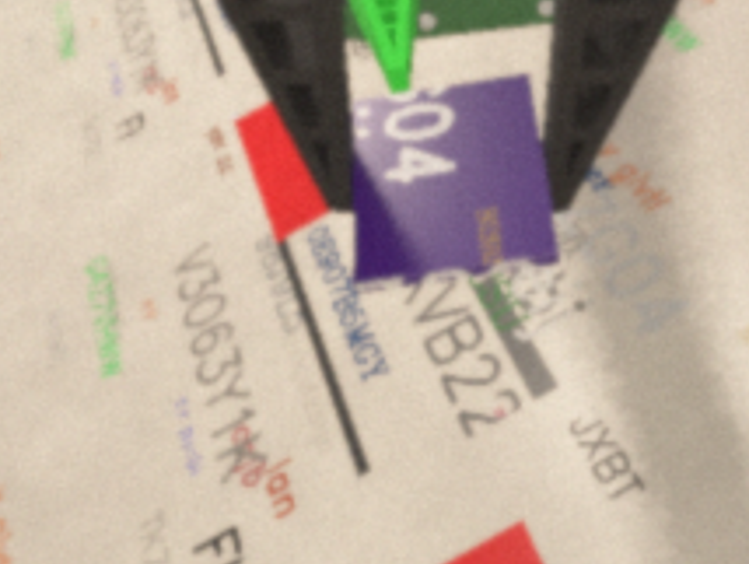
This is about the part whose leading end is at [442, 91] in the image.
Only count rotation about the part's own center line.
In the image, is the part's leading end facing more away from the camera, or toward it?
away
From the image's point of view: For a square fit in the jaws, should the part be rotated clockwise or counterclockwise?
clockwise
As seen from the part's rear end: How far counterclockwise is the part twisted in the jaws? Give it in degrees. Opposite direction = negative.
9
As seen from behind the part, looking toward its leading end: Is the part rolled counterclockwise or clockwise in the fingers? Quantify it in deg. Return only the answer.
counterclockwise, 9°
